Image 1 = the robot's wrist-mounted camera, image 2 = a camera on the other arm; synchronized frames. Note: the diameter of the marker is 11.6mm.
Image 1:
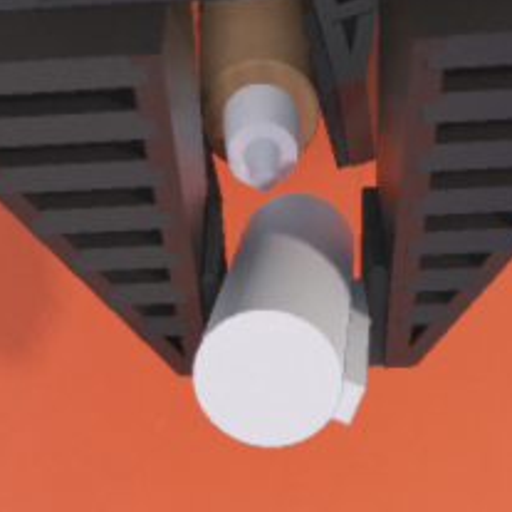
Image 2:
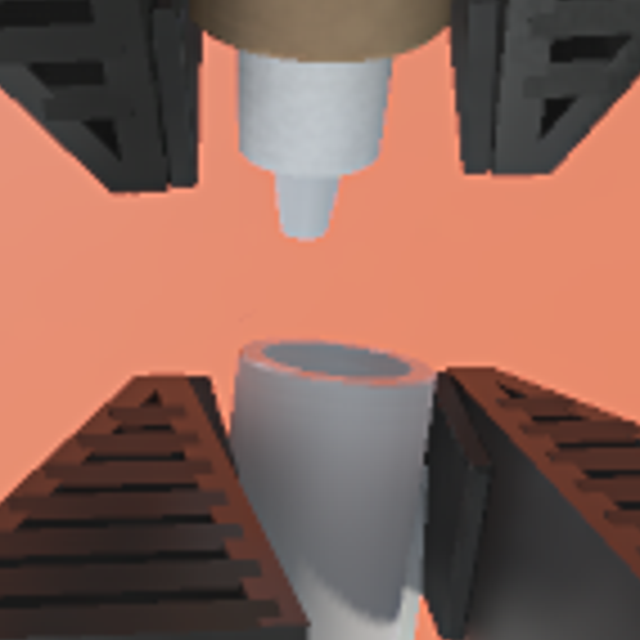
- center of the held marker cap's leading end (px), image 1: [297, 250]
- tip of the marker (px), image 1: [264, 180]
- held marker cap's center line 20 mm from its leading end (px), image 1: [284, 306]
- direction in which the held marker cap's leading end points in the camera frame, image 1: [0.13, -0.55, 0.82]
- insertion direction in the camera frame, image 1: [-0.02, -0.77, 0.64]
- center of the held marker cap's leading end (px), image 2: [337, 359]
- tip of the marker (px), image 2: [304, 228]
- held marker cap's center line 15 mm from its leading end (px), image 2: [313, 535]
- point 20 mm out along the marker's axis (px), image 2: [290, 450]
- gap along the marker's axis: 13.3 mm
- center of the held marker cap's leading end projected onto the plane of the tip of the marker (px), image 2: [348, 211]
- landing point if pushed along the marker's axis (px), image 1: [292, 195]
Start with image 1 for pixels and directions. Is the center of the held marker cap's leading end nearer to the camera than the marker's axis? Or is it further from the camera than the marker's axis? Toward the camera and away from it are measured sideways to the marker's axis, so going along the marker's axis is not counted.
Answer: further
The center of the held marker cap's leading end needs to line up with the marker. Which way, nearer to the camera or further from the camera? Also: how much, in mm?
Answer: nearer, 2.8 mm
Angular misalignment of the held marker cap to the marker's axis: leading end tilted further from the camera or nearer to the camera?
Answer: further
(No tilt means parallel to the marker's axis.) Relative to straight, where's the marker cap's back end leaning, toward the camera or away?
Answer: It's leaning toward the camera.
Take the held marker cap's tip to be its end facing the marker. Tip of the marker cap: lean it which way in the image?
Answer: Left
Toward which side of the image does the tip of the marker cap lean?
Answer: Right
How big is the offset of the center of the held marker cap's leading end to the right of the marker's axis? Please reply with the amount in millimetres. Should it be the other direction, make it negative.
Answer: 3.9
